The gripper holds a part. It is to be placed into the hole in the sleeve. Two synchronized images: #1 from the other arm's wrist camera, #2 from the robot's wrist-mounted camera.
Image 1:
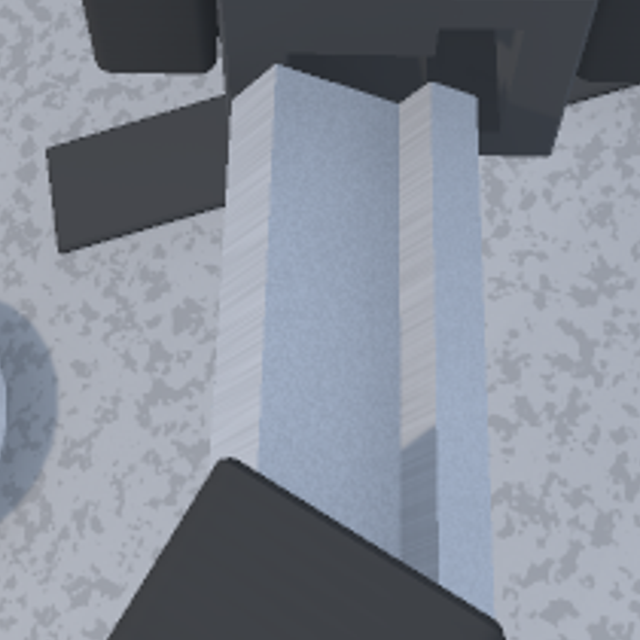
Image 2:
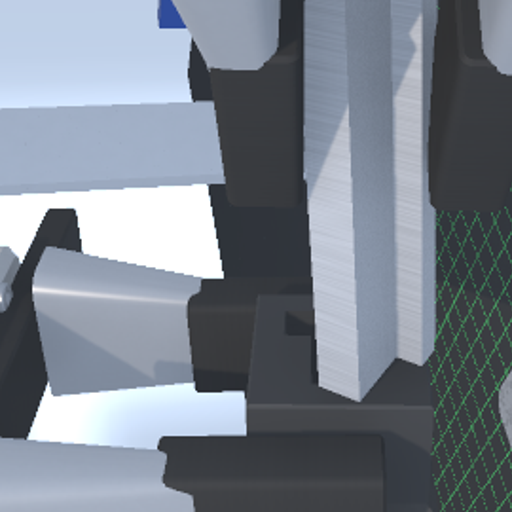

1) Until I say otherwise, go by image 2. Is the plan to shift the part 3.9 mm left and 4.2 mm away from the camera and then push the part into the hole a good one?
Not yet. Tilt the part's rear end 2.5° right, pivoting on its leading end. Twist it 31.1° counterclockwise, as seen from its rear end. Then make that move, and guide it straight in.
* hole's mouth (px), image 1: (398, 82)
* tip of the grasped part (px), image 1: (338, 109)
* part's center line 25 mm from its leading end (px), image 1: (332, 440)
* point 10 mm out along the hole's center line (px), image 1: (399, 209)
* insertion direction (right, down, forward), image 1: [0.01, -0.85, 0.53]
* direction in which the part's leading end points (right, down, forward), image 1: [0.02, -0.82, 0.57]
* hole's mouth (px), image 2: (338, 345)
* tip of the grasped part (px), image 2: (365, 362)
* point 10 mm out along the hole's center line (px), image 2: (339, 290)
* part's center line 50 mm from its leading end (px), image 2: (354, 40)
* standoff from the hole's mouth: 0.5 mm
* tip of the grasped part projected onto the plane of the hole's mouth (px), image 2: (365, 365)
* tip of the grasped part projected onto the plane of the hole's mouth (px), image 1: (338, 104)
